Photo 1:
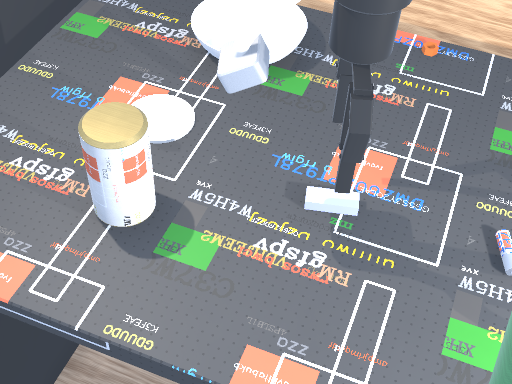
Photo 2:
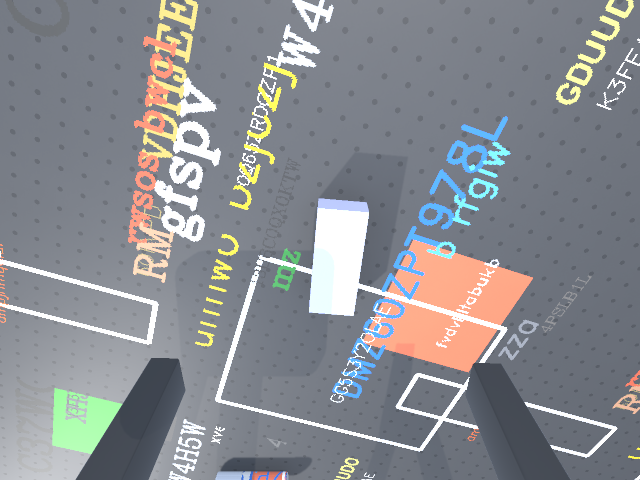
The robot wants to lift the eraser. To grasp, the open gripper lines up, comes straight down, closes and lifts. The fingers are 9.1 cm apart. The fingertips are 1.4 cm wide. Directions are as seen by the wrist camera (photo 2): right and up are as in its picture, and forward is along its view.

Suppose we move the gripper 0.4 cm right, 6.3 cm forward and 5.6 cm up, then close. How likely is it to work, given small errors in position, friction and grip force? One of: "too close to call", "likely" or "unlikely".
likely

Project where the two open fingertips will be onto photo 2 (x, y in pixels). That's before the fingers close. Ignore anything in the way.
(237, 212) and (427, 214)

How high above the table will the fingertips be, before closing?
0.3 cm
